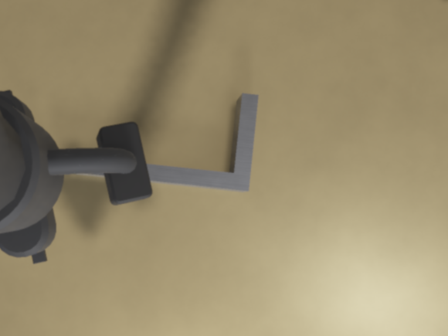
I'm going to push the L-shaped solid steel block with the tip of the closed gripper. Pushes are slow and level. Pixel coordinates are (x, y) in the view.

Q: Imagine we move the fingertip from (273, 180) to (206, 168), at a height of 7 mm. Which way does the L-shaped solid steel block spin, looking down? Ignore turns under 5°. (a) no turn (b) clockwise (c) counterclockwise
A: a
